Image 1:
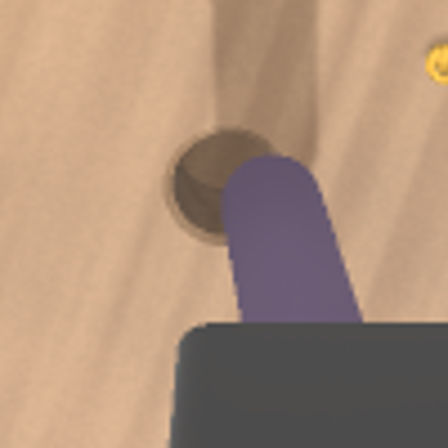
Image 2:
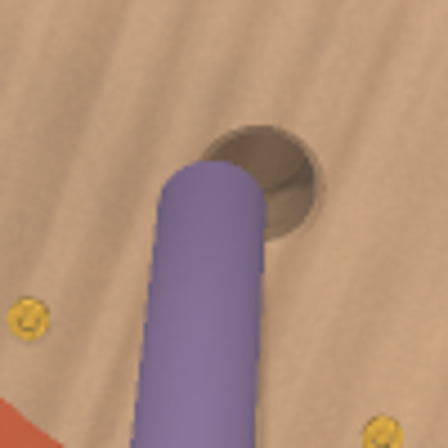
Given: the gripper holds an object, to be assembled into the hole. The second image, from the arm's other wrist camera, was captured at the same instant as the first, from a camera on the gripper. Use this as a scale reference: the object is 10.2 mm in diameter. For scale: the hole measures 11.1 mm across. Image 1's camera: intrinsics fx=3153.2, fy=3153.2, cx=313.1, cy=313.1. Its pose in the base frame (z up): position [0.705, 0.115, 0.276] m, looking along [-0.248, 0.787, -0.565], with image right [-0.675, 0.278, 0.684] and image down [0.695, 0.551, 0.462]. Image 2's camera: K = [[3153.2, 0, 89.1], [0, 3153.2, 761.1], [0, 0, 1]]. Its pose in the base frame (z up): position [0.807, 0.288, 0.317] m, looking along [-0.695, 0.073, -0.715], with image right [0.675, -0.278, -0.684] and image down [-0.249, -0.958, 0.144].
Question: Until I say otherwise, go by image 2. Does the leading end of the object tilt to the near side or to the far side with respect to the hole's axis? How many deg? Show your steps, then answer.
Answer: If it were straight, the object would be seen about 20° from end-on
It's seen about 26° from end-on
Its rear end leans 26 - 20 = 6° to the far side, so its leading end points to the near side
=> 6° to the near side
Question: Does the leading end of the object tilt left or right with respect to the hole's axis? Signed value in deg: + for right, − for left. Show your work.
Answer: Leading end at (211, 210)
30 mm back along its center line: (199, 364)
If it were straight, that would be at (213, 330)
The difference has a component of 16.0 px left
At about 11.64 px/mm, that's 16.0 / 11.64 = 1.4 mm
Its rear end leans asin(1.4 / 30) = 3° that way, so its leading end points right
=> 3
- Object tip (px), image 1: (271, 204)
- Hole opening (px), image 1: (226, 187)
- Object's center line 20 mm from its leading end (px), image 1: (283, 251)
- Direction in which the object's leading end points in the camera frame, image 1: [-0.07, -0.25, 0.96]
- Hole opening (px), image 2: (258, 190)
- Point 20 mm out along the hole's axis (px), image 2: (262, 265)
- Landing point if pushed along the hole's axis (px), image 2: (211, 190)
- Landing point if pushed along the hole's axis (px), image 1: (270, 186)
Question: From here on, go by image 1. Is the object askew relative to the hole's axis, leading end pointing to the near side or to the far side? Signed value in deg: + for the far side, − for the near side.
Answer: 6
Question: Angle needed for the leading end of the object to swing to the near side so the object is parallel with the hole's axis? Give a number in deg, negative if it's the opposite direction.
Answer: 6
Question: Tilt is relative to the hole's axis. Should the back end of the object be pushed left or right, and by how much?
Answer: Left, 2°
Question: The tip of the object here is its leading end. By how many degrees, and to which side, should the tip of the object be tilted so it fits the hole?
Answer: 2° to the right
